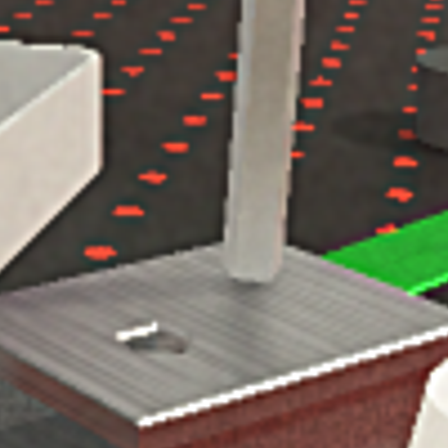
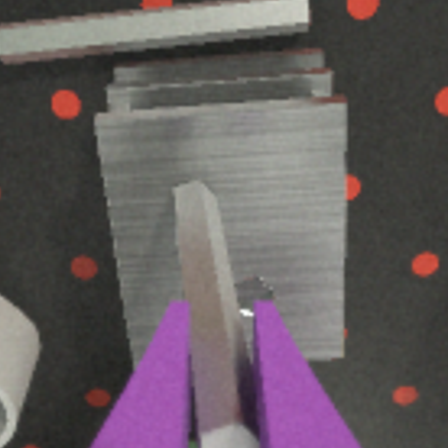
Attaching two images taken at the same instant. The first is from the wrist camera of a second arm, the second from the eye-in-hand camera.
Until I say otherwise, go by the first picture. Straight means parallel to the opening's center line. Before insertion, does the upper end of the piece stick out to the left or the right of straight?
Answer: right

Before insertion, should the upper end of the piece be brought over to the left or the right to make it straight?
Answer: left

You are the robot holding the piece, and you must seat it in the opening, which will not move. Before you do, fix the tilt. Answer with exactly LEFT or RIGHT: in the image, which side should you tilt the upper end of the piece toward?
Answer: LEFT

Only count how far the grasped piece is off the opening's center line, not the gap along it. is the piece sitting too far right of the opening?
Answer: yes

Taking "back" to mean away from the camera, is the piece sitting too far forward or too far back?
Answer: too far back

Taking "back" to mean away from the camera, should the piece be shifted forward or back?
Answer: forward

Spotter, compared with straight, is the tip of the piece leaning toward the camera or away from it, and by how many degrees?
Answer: Away from the camera, 4°
